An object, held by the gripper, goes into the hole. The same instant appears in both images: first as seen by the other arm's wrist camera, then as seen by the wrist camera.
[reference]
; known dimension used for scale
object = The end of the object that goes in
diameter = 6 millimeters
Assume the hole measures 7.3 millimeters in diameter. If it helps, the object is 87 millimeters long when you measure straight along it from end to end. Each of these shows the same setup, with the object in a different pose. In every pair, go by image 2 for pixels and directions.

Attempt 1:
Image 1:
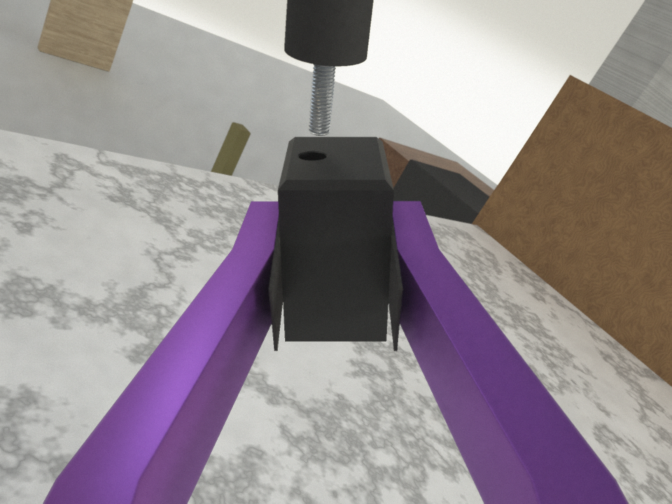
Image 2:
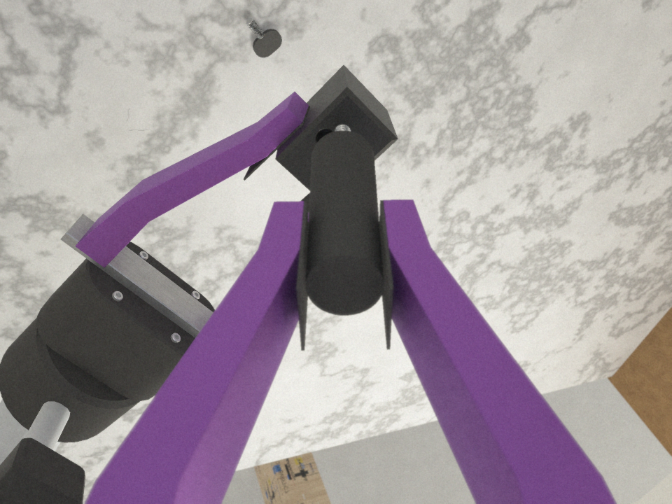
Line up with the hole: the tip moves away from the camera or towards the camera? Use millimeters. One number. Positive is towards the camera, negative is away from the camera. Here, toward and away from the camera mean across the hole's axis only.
-3.6
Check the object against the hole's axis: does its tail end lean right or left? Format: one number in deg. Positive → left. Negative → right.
2
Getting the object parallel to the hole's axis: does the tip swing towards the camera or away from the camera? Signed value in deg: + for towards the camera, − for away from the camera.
-9
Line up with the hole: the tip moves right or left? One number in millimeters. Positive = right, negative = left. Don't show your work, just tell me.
-6.2
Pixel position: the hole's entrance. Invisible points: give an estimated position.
(325, 138)
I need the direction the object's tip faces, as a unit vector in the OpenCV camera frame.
[0.00, -0.60, 0.80]

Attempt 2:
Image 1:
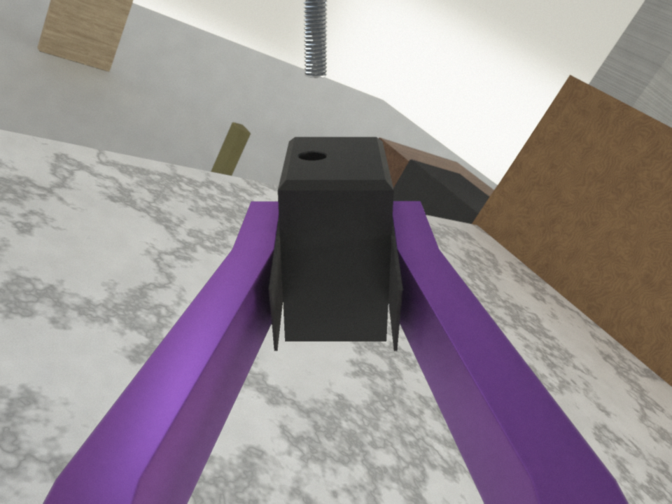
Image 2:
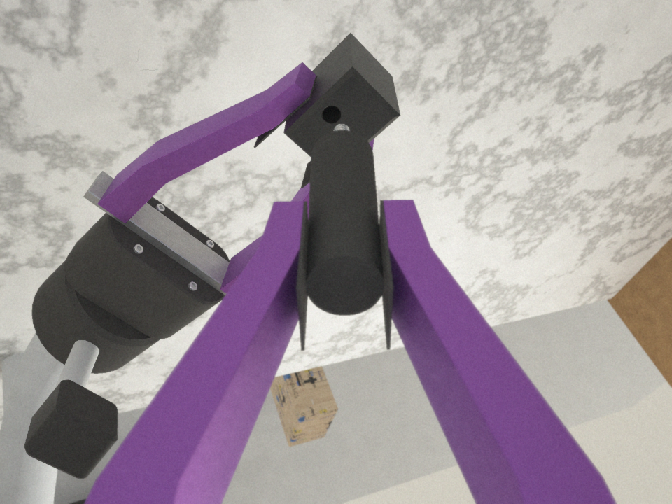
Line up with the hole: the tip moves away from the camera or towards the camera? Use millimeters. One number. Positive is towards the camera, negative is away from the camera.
-2.4
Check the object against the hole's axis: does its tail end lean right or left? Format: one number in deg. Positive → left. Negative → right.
0
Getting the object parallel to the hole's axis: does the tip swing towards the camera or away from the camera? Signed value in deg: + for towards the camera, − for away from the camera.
-1
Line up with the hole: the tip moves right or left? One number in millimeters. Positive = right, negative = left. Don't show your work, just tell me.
-3.8
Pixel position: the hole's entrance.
(331, 115)
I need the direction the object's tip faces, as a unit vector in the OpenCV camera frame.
[0.00, -0.60, 0.80]
